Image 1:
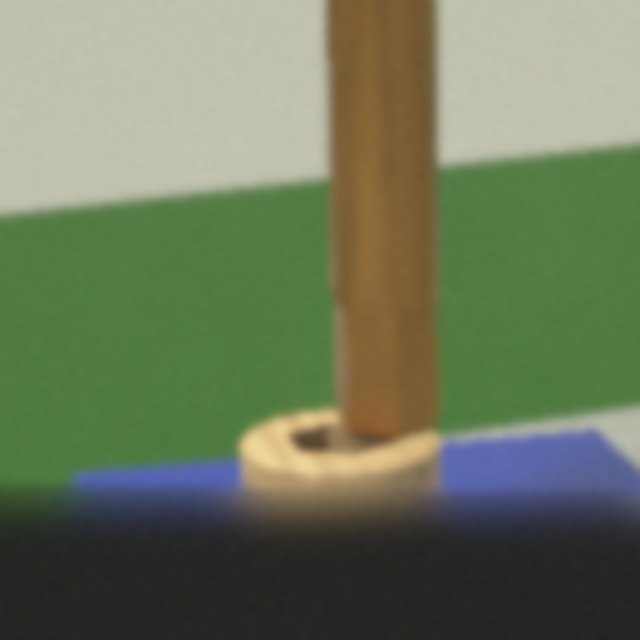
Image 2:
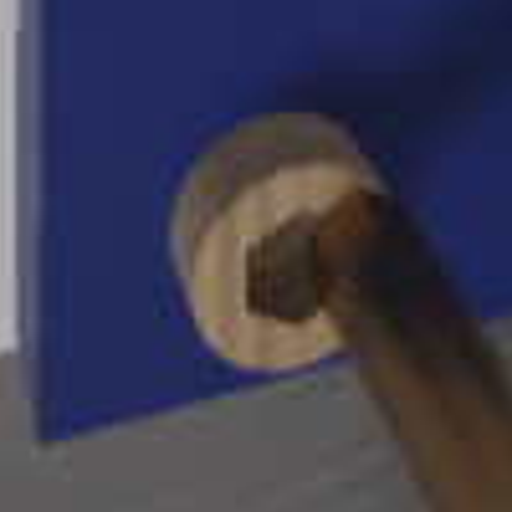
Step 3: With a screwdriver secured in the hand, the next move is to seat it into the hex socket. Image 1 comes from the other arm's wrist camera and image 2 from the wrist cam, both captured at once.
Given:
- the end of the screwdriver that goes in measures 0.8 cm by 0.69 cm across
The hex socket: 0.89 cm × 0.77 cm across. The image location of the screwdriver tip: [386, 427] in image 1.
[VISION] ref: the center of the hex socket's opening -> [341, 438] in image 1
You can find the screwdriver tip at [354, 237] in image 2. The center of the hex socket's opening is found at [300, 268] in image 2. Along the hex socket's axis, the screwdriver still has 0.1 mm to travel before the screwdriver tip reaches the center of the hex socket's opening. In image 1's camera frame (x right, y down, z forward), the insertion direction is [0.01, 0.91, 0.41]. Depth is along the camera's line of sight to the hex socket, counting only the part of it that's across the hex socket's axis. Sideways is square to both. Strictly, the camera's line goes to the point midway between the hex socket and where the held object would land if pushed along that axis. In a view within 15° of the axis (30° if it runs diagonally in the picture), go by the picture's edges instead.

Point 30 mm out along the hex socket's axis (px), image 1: [332, 31]
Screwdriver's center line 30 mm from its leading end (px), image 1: [381, 23]
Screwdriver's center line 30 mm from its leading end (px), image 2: [469, 439]
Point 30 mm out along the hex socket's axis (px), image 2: [405, 479]
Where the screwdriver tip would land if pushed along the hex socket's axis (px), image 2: [353, 236]
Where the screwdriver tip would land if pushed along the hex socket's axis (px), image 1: [386, 429]
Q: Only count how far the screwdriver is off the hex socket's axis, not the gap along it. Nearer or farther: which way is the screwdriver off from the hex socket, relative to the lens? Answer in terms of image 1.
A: Farther
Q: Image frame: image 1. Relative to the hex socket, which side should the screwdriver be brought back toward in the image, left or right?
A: Left
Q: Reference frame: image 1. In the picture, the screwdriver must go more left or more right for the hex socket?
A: More left
